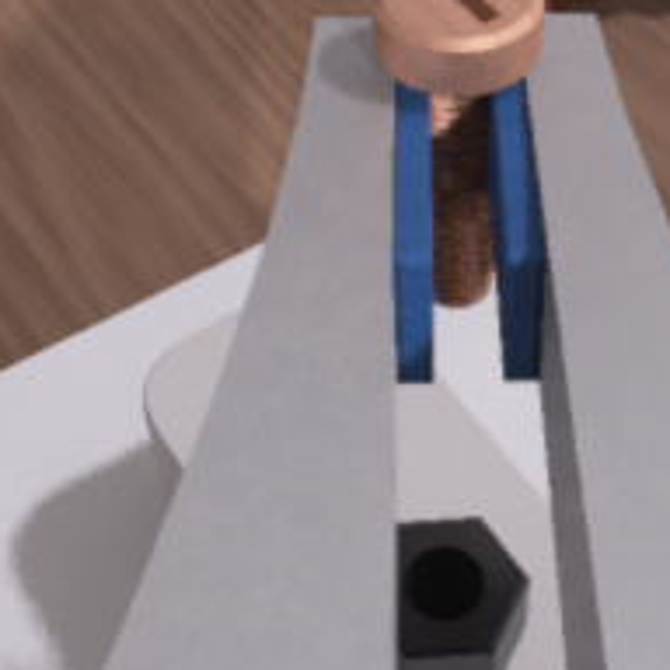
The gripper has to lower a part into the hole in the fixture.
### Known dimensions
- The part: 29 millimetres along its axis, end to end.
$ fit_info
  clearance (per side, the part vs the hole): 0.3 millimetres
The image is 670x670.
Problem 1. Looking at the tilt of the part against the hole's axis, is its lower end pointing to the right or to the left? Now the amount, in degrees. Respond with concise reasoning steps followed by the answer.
Lower end at (455, 281)
20 mm back along its center line: (457, 87)
If it were straight, that would be at (456, 94)
The difference has a component of 0.3 px to the right
At about 14.53 px/mm, that's 0.3 / 14.53 = 0.0 mm
Its top leans asin(0.0 / 20) = 0° that way
Final answer: 0°

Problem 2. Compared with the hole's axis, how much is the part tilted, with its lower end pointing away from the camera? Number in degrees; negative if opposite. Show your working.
Lower end at (455, 281)
20 mm back along its center line: (457, 87)
If it were straight, that would be at (456, 94)
The difference has a component of 7.1 px further from the camera
At about 9.98 px/mm, that's 7.1 / 9.98 = 0.7 mm
Its top leans asin(0.7 / 20) = 2° that way, so its lower end points nearer to the camera
Final answer: -2

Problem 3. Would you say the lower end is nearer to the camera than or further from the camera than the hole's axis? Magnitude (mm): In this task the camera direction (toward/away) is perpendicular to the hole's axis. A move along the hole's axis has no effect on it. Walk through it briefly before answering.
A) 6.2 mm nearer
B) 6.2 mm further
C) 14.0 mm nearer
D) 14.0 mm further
Lower end at (455, 281), hole at (444, 582)
Gap along the axis ≈ 20.7 mm
Pushed straight in, it lands at (454, 435)
Its miss has a component of 147.8 px further from the camera
Scale that way ≈ 10.57 px/mm
Offset = 147.8 / 10.57 = 14.0 mm
Final answer: D
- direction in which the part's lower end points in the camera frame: [0.00, 0.75, 0.66]
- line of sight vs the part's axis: 42°
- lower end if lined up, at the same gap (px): (444, 434)
